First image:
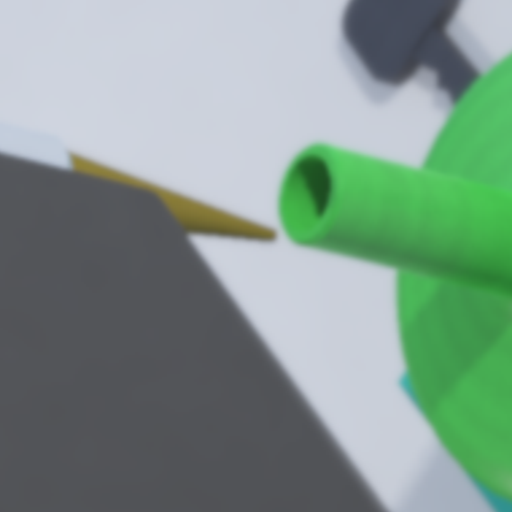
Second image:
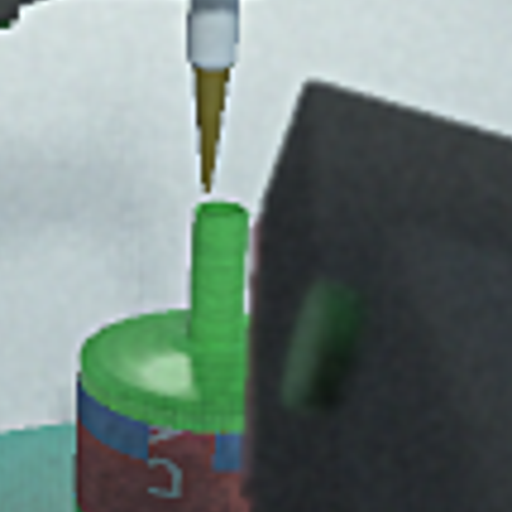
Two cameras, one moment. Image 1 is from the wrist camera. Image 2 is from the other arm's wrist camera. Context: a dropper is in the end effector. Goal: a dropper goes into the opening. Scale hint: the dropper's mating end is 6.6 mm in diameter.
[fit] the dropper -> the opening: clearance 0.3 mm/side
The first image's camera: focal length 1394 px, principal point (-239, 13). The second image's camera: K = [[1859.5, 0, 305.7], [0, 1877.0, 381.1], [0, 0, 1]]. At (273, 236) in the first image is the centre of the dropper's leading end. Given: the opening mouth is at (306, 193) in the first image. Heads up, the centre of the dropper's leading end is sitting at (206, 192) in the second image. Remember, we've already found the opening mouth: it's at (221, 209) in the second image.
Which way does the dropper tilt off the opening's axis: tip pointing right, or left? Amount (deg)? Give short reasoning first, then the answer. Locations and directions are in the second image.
Tip at (206, 192)
30 mm back along its center line: (213, 19)
If it were straight, that would be at (216, 19)
The difference has a component of 3.1 px left
At about 6.02 px/mm, that's 3.1 / 6.02 = 0.5 mm
Its back end leans asin(0.5 / 30) = 1° that way, so its tip points right
Answer: right, 1°
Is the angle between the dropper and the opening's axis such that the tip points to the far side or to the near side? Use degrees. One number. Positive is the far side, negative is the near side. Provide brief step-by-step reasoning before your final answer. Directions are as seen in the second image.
If it were straight, the dropper would be seen about 72° from end-on
It's seen about 72° from end-on
Its back end leans 72 - 72 = 0°
Answer: 0
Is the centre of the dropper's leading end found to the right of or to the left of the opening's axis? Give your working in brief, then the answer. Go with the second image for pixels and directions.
Tip at (206, 192), opening at (221, 209)
Gap along the axis ≈ 1.6 mm
Pushed straight in, it lands at (206, 201)
Its miss has a component of 16.0 px left
Scale that way ≈ 5.81 px/mm
Offset = 16.0 / 5.81 = 2.8 mm
Answer: left
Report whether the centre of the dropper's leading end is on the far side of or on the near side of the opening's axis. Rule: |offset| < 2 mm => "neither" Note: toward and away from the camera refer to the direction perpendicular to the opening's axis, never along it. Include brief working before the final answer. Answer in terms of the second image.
The second image: tip at (206, 192), opening at (221, 209)
The first image: tip at (273, 236), opening at (306, 193)
Let g be the gap along the axis, d the offset away from the second image's camera, and s the offset to the right in the second image
s ≈ -2.8 mm
In the second image it looks 2.7 mm out along the axis: 0.95 g + 0.32 d = 2.7
In the first image it looks 4.6 mm across the axis (down is positive): 0.66 d - 0.75 s = 4.6
Solving: g = 1.6 mm, d = 3.8 mm
Answer: far side
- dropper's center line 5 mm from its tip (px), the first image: (226, 224)
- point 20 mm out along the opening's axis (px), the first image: (111, 143)
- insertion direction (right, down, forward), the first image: [0.95, 0.25, 0.19]
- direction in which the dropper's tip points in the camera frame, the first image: [0.95, 0.24, 0.20]
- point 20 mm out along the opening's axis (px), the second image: (228, 94)
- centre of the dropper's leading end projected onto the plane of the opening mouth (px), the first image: (288, 239)
